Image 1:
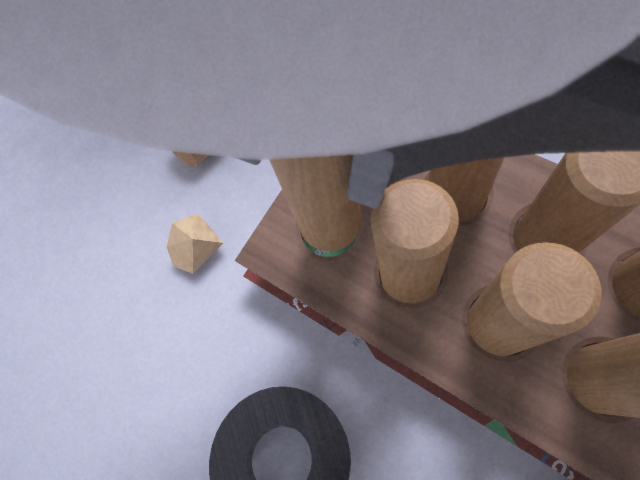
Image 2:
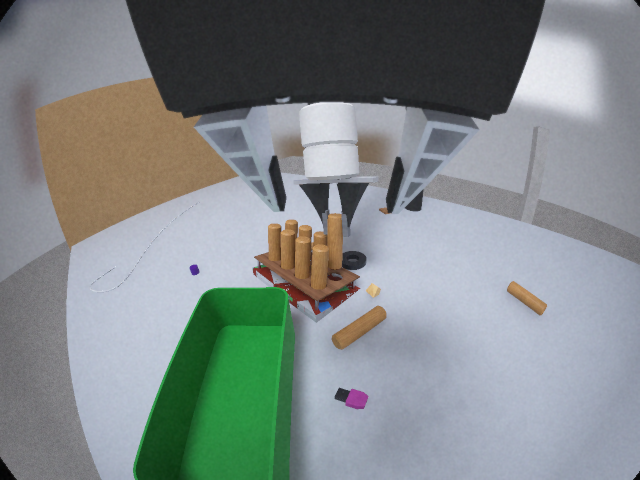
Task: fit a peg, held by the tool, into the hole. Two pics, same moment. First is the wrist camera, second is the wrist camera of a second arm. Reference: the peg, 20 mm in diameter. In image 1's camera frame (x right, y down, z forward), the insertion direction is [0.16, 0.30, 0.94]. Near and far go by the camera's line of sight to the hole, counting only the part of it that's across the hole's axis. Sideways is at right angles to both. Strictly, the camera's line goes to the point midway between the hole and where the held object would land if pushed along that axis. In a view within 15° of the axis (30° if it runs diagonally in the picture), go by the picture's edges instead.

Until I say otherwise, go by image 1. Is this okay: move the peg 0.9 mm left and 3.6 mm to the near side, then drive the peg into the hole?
Not yet. That move goes the wrong way. Tilt the peg's tail end 3.3 deg left and 2.9 deg to the far side, pivoting on its tip. Move the peg 0.9 mm left and 3.6 mm to the far side. Then slide it straight in.

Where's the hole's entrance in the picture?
(329, 227)

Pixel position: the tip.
(330, 223)

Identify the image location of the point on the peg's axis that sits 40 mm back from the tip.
(318, 172)

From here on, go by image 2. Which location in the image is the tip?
(334, 267)

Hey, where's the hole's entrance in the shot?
(335, 276)

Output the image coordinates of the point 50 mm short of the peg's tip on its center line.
(335, 232)

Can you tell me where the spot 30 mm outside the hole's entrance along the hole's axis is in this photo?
(337, 256)

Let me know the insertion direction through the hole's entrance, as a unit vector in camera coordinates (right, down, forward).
[-0.07, 0.92, 0.38]

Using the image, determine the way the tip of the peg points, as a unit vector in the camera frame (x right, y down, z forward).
[0.00, 0.94, 0.35]

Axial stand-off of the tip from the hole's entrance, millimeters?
12.4 mm

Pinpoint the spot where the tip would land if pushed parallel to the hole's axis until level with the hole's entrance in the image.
(333, 274)

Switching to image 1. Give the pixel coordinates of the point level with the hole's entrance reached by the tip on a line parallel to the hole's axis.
(335, 234)
